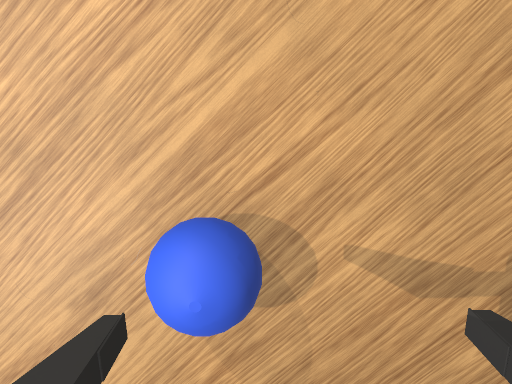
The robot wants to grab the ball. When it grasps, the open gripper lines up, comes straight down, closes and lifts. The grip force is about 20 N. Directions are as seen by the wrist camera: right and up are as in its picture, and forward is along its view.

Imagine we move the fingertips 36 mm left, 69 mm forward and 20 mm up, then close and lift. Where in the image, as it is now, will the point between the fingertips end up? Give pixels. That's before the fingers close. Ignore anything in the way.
(206, 229)

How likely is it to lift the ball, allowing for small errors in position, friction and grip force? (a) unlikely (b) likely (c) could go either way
a

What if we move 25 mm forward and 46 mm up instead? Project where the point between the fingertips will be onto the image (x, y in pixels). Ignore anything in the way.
(287, 170)

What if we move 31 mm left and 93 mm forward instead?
(220, 260)

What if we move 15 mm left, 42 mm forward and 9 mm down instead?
(247, 306)

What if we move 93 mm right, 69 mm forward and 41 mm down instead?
(468, 353)

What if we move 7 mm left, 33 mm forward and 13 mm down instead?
(268, 325)

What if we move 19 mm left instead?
(230, 323)

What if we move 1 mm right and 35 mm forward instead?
(287, 289)
